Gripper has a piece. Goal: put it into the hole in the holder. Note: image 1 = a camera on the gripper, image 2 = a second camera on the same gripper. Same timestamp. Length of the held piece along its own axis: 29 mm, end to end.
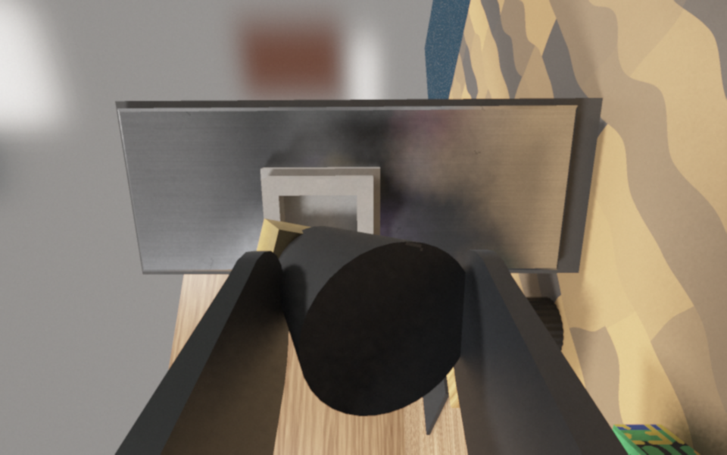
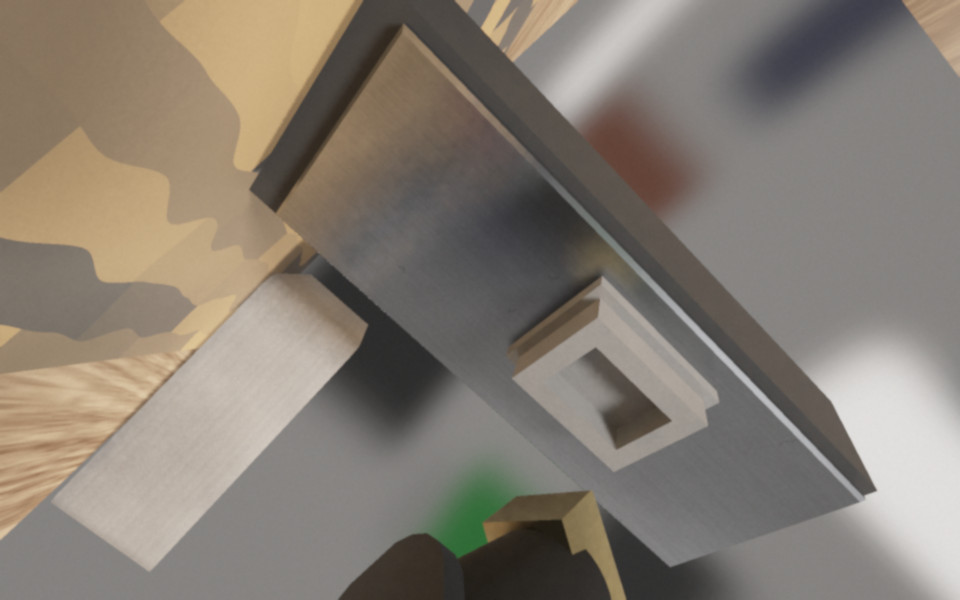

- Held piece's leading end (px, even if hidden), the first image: (307, 257)
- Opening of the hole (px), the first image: (318, 219)
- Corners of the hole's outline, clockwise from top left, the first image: (278, 195), (356, 195), (357, 243), (281, 243)
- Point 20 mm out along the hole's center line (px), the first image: (306, 240)
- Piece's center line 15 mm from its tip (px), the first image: (343, 286)
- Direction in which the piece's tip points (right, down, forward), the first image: [-0.49, -0.21, 0.85]
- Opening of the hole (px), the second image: (606, 401)
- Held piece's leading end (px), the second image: (576, 562)
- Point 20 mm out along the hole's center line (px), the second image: (600, 486)
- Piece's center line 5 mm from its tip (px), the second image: (559, 584)
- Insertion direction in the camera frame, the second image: [0.25, -0.47, 0.84]
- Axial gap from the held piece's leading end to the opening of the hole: 34.0 mm
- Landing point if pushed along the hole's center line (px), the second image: (594, 395)
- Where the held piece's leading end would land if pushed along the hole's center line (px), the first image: (327, 216)

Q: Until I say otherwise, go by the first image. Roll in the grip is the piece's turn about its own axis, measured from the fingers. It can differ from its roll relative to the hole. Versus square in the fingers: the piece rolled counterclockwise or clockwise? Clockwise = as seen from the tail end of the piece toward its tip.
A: Clockwise

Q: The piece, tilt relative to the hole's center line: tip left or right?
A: Left

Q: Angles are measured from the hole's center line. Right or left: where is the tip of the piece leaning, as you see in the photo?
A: left

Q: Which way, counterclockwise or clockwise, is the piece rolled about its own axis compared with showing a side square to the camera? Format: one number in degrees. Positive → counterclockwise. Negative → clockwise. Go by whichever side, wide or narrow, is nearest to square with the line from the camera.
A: 28

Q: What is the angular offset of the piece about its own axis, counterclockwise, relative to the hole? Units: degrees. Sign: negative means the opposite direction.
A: -18

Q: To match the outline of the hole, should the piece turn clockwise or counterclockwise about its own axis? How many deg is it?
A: 18 deg counterclockwise

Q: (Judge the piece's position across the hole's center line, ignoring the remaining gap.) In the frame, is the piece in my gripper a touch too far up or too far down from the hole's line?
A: up

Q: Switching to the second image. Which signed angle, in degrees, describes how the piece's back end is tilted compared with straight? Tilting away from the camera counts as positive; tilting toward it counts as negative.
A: -22°

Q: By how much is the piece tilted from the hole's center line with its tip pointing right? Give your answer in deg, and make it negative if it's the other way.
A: 20

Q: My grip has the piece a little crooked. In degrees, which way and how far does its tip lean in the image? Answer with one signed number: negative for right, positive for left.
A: -20°
